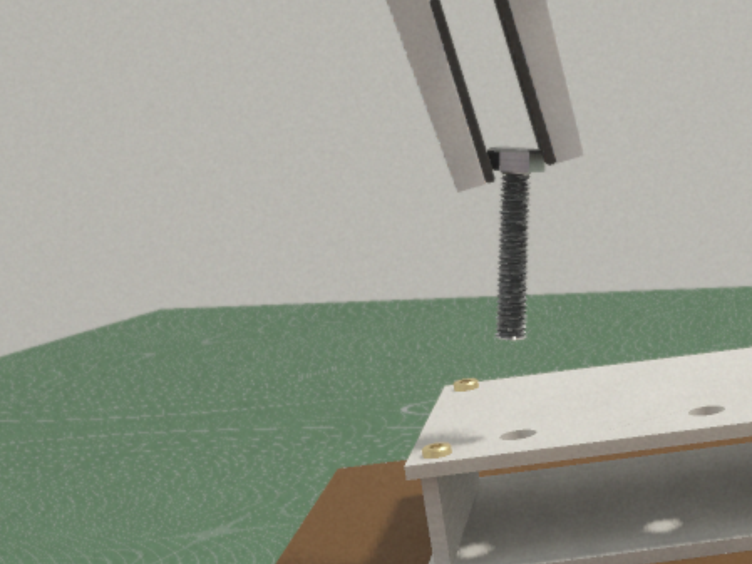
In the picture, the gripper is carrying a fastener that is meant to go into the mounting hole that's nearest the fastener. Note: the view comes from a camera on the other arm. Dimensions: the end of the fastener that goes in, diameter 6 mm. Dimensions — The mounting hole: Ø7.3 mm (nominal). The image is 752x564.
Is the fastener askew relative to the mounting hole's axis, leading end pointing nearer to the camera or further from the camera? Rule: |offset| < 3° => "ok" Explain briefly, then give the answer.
If it were straight, the fastener would be seen about 79° from end-on
It's seen about 80° from end-on
Its tail end leans 80 - 79 = 1° further from the camera, so its leading end points nearer to the camera
Final answer: ok

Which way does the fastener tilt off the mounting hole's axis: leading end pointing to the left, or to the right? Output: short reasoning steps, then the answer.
Leading end at x=510, y=337
30 mm back along its center line: x=515, y=181
If it were straight, that would be at x=487, y=182
The difference has a component of 27.6 px to the right
At about 5.37 px/mm, that's 27.6 / 5.37 = 5.1 mm
Its tail end leans asin(5.1 / 30) = 10° that way, so its leading end points to the left
Final answer: Left
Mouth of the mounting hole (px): x=517, y=434
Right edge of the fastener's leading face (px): x=525, y=338
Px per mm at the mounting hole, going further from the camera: 1.3
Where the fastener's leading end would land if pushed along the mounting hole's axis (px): x=524, y=433
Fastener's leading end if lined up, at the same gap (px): x=503, y=338
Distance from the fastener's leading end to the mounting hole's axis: 1.3 mm
